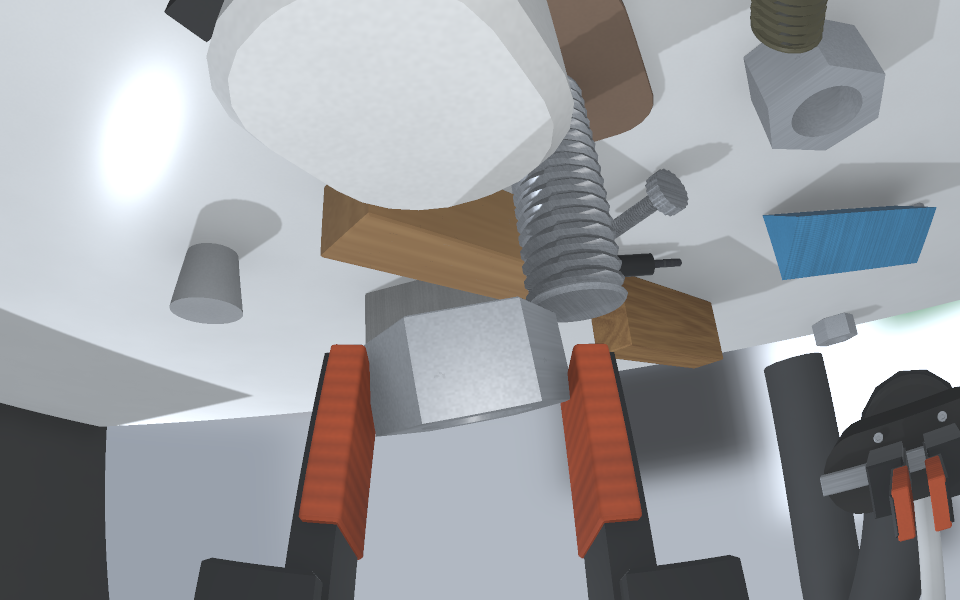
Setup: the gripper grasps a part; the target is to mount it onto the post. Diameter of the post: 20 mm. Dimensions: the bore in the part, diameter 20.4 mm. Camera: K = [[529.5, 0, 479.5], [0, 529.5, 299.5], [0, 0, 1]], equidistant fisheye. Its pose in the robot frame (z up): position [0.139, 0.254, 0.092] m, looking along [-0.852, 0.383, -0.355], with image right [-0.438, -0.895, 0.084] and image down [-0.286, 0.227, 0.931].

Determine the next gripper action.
Tilt the part's tail end 6° to the left and 6° nearer to the camera, pivoting on its leading end. Shift the part 22.8 mm to the right and 2.9 mm further from the camera. Then guide it straight on.

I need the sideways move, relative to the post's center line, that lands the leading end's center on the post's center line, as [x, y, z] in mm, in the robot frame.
[-10.5, -20.4, 0.0]

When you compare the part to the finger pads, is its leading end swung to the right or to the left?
Left

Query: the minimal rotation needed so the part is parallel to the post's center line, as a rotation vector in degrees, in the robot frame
[-3, 8, 0]

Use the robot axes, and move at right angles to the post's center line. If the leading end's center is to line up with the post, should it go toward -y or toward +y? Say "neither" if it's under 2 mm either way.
-y
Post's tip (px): (578, 306)
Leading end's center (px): (459, 328)
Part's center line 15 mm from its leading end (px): (474, 408)
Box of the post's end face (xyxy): [531, 288, 624, 322]
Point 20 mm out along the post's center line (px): (593, 410)
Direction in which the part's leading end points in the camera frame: [-0.19, -0.95, 0.26]
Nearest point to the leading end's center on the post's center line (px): (580, 319)
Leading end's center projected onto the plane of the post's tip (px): (458, 315)
